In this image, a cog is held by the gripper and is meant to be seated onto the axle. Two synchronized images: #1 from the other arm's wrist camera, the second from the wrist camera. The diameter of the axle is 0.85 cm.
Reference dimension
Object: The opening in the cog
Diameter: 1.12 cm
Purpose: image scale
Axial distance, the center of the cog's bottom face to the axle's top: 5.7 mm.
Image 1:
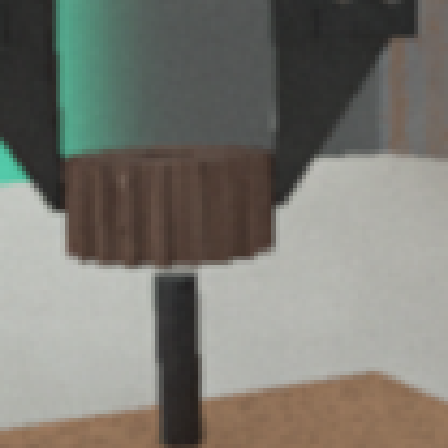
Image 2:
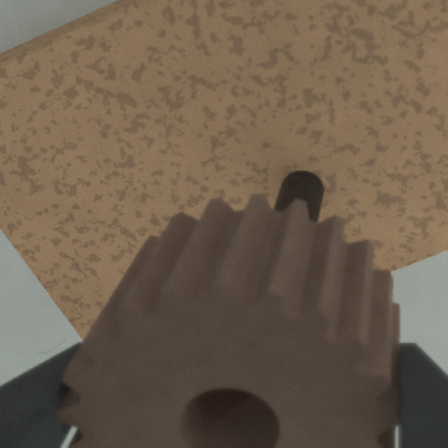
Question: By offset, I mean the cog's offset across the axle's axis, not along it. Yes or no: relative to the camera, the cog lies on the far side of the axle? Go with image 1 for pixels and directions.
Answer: No

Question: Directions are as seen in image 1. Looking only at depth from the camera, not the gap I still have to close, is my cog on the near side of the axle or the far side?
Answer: It's on the near side.

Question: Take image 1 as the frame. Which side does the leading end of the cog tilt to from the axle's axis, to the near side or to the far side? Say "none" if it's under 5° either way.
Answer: none

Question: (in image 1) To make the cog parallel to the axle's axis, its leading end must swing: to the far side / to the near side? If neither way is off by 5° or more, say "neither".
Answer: neither

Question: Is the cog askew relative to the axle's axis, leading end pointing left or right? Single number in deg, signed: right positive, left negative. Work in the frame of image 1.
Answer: 0

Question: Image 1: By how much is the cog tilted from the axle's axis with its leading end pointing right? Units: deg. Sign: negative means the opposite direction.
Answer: 0

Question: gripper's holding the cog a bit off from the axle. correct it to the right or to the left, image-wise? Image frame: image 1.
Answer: to the right

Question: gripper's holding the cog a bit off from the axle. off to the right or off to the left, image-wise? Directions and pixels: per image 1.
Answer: to the left

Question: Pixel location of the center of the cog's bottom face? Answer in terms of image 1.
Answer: [170, 248]

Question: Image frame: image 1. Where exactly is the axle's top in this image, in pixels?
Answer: [175, 274]

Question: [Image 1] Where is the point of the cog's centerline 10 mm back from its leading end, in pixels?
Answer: [168, 194]

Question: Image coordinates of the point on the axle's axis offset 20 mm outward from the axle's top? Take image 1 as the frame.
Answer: [171, 167]

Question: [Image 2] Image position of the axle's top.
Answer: [269, 313]

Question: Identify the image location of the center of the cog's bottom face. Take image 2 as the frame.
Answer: [262, 314]

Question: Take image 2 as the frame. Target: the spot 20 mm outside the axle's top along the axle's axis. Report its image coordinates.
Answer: [236, 438]

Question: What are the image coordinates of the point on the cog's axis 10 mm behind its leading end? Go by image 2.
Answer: [245, 374]

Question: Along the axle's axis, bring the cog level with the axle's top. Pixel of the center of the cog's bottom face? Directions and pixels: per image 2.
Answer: [270, 285]

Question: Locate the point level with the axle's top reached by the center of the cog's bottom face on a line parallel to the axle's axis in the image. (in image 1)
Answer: [171, 279]

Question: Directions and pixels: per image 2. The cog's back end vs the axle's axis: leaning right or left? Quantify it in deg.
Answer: 0°

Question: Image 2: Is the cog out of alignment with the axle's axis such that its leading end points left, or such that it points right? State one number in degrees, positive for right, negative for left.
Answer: 0
